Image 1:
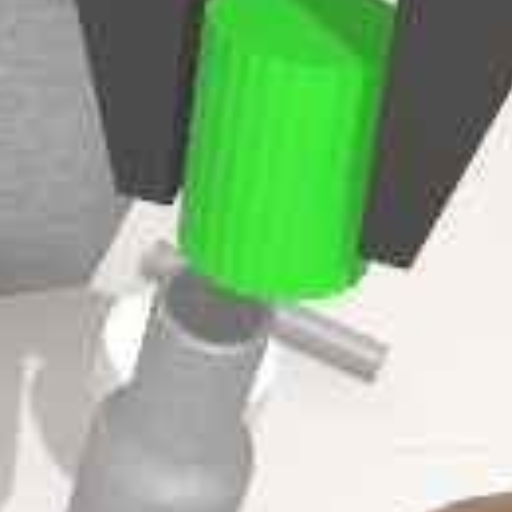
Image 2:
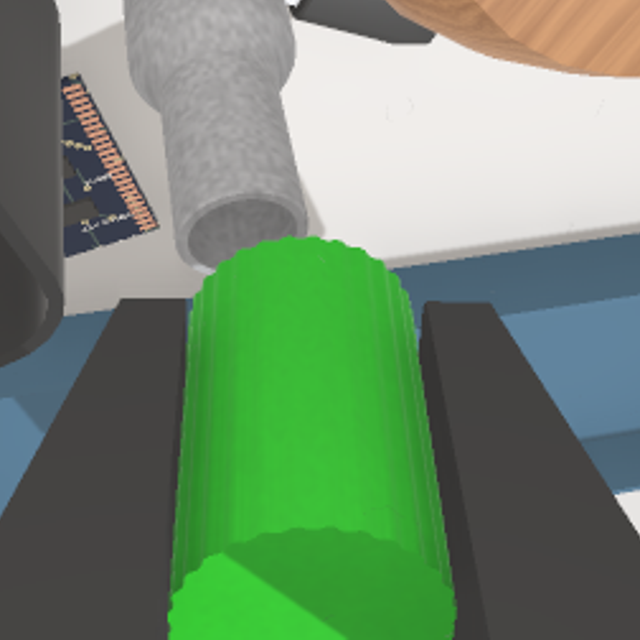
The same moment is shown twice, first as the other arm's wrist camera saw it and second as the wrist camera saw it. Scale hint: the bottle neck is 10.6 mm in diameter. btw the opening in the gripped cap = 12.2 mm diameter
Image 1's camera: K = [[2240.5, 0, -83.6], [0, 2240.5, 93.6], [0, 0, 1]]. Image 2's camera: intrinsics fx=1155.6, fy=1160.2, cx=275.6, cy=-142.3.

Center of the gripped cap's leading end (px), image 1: x=273, y=246
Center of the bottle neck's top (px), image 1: x=215, y=304
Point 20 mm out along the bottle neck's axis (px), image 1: x=267, y=139
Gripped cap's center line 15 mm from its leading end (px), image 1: x=296, y=91
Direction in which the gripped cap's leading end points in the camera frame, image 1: [-0.05, 0.87, 0.49]
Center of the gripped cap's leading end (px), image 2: x=300, y=322
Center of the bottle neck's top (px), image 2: x=242, y=236
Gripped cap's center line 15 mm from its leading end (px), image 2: x=308, y=514
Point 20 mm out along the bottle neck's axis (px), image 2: x=285, y=493
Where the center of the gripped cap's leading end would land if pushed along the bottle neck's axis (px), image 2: x=281, y=226
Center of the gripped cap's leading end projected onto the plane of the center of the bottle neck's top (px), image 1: x=251, y=313
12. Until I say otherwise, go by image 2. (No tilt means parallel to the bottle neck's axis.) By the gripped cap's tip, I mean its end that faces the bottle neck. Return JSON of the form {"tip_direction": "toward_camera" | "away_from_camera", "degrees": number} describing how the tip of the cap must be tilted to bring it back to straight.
{"tip_direction": "toward_camera", "degrees": 12}
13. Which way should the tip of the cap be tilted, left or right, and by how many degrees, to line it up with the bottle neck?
Left, 7 degrees
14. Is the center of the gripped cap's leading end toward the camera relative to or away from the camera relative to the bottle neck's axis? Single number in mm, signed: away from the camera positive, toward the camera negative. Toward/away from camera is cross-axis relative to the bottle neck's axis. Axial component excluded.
-0.2
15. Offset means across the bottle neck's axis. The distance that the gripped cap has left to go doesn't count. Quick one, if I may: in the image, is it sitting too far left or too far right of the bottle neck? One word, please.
right
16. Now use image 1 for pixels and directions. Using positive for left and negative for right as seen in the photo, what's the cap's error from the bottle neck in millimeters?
-3.1 mm
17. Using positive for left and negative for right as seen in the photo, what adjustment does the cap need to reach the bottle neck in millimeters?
+3.1 mm
